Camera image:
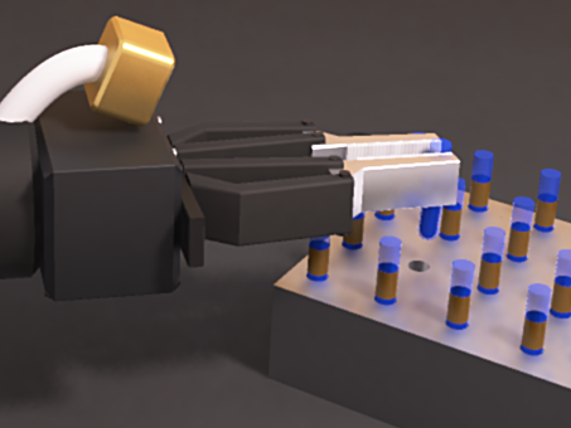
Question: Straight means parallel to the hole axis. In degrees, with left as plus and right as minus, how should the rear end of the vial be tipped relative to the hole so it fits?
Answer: +2°
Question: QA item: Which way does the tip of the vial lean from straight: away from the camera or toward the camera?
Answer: The tip leans 9° away from the camera.
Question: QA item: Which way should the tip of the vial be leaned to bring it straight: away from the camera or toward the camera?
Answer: The tip should be leaned 9° toward the camera.
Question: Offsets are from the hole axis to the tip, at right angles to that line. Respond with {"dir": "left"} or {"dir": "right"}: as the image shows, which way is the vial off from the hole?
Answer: {"dir": "right"}
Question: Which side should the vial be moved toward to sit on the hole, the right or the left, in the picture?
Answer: left
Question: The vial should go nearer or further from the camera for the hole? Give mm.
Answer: Nearer, 4.7 mm.
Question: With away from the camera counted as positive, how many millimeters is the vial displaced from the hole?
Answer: 4.7 mm
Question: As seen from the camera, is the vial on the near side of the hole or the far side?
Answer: far
